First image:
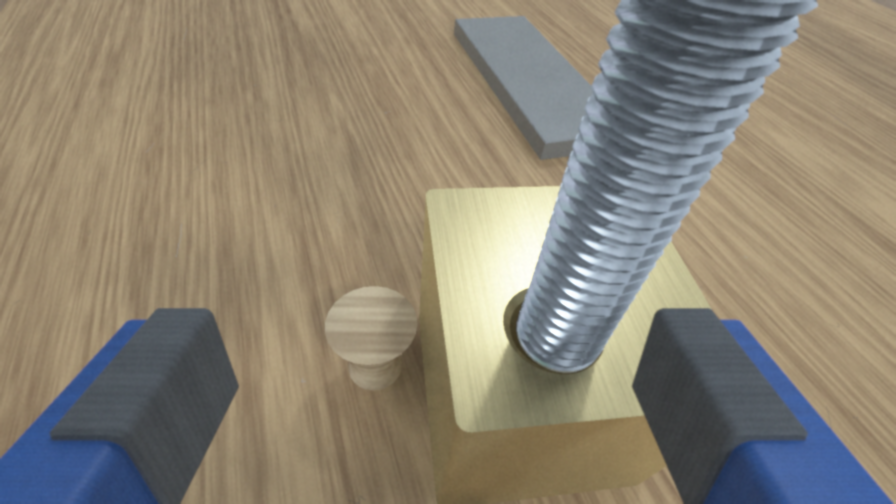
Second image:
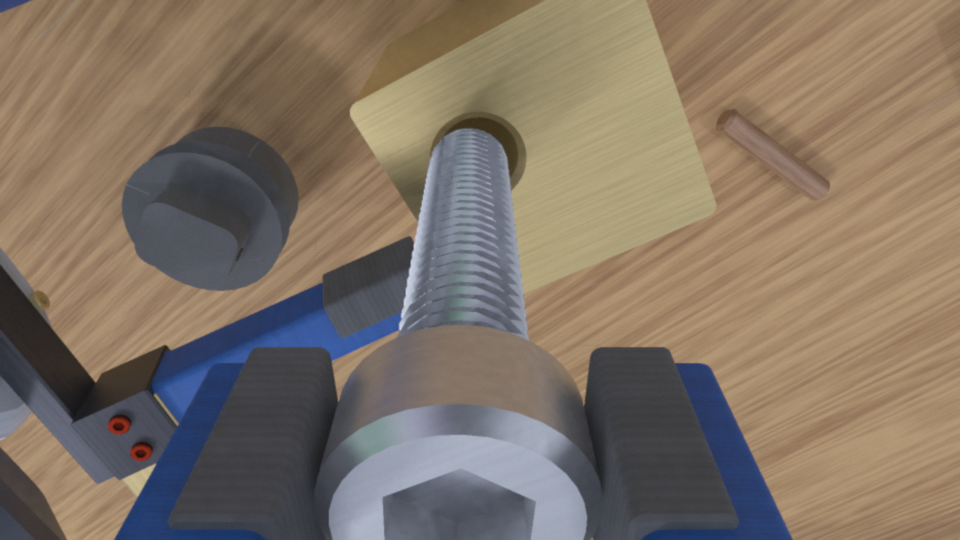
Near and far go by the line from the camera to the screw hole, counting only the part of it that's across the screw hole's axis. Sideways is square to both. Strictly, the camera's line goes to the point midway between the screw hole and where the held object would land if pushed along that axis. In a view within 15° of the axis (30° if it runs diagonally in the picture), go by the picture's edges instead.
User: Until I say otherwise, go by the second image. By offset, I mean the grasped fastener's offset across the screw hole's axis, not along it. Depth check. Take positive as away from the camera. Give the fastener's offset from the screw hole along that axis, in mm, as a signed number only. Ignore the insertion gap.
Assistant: +1.4
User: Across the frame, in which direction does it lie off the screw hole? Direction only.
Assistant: left
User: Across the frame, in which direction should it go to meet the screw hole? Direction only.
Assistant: right
